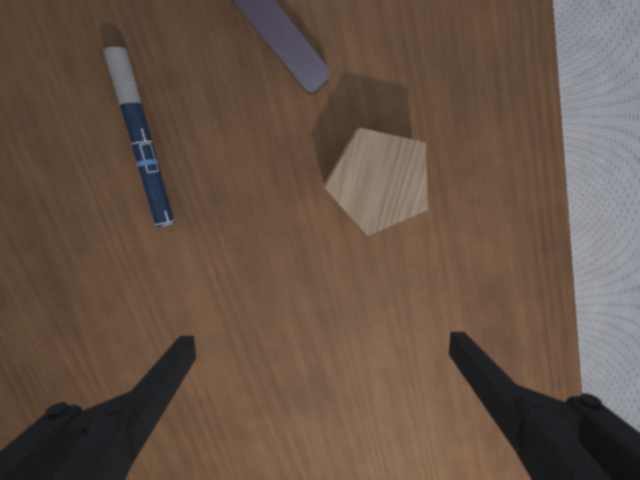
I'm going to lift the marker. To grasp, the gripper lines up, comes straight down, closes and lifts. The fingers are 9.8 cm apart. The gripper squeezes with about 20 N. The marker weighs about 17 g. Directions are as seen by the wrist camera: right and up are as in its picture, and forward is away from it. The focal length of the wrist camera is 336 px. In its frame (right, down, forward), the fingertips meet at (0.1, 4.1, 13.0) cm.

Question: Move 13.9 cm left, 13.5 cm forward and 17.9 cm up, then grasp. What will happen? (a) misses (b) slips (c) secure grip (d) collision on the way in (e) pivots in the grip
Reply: c

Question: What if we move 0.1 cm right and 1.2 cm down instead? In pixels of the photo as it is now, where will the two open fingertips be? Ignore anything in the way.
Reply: (199, 378) and (453, 373)

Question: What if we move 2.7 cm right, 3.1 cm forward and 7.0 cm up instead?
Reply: (276, 179) and (481, 177)

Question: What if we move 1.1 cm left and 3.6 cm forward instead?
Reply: (200, 323) and (399, 320)

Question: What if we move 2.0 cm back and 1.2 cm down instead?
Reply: (172, 403) and (472, 398)
